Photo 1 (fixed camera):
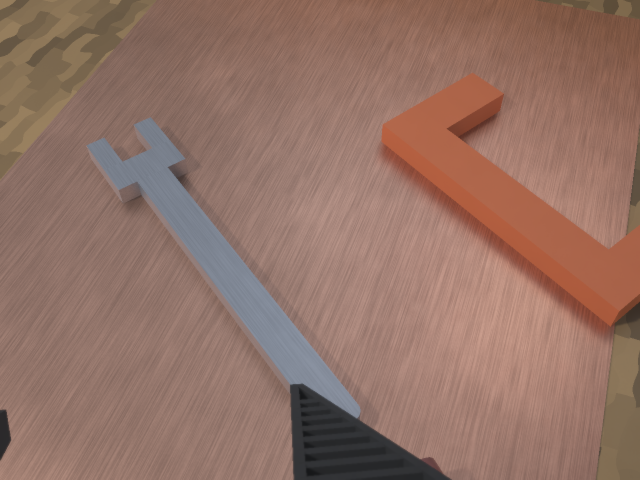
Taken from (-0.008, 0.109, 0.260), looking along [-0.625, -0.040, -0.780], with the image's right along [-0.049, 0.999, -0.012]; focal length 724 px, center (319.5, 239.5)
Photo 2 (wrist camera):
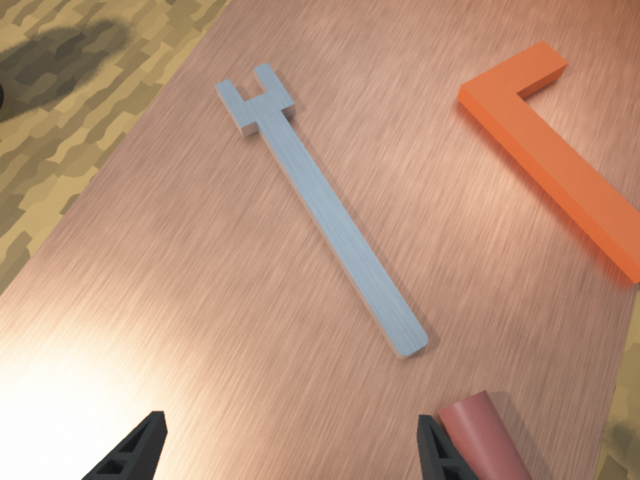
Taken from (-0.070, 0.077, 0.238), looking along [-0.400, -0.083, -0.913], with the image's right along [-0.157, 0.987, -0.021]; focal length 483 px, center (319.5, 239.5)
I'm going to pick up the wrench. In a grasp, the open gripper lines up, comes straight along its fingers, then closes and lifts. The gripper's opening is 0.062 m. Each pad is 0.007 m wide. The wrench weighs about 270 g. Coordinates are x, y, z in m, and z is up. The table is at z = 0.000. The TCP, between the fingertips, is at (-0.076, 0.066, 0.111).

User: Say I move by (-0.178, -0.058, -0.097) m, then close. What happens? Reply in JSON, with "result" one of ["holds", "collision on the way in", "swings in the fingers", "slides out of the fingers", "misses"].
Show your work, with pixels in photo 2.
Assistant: Open fingertips: (208, 96) and (313, 96)
Their height above the table: 0.015 m
Way in: clear.
Between the pads: nothing. They close 0.003 m to the side of it.
Answer: {"result": "misses"}

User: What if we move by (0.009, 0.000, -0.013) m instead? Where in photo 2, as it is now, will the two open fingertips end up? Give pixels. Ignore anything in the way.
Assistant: (171, 460) and (406, 465)

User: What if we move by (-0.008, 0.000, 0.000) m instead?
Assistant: (175, 386) and (420, 390)
